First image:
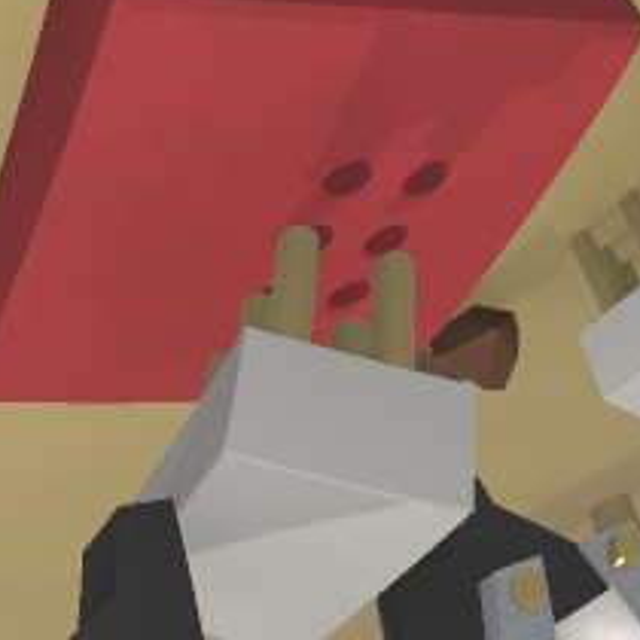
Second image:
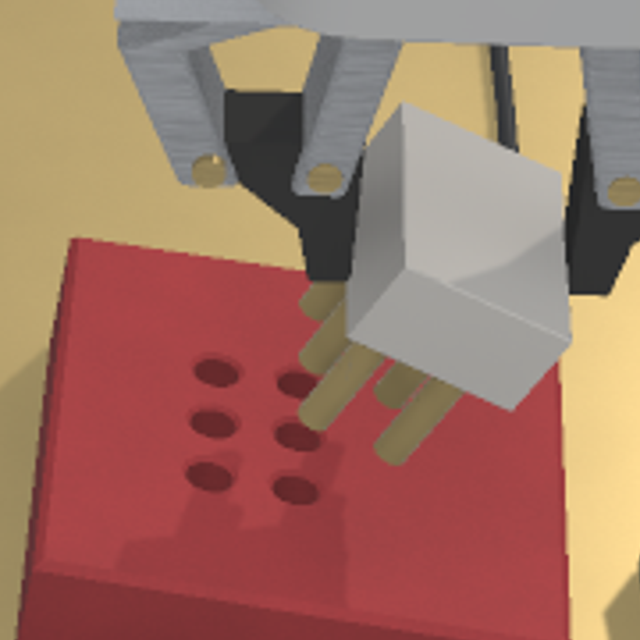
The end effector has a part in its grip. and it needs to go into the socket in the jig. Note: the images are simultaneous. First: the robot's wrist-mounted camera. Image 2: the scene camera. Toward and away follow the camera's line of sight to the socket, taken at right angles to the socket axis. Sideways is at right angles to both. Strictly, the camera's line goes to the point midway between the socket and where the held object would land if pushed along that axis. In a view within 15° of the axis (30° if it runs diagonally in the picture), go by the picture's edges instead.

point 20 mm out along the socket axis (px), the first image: (393, 375)
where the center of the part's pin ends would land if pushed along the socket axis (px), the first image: (283, 237)
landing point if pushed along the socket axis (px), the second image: (333, 446)
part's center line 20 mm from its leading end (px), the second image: (430, 285)
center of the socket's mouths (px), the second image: (256, 427)
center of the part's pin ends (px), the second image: (350, 380)
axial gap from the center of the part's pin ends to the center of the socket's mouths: 0.012 m
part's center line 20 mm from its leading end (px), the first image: (288, 460)
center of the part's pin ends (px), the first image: (306, 318)
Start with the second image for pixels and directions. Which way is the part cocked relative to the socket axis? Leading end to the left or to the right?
left
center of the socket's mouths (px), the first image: (351, 244)
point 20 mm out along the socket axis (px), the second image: (282, 318)
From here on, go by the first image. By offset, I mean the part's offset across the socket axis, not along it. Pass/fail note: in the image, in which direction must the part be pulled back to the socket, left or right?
Right
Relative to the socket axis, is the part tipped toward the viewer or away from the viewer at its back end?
toward
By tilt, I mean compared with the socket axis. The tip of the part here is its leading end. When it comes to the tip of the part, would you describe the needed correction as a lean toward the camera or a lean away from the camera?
Toward
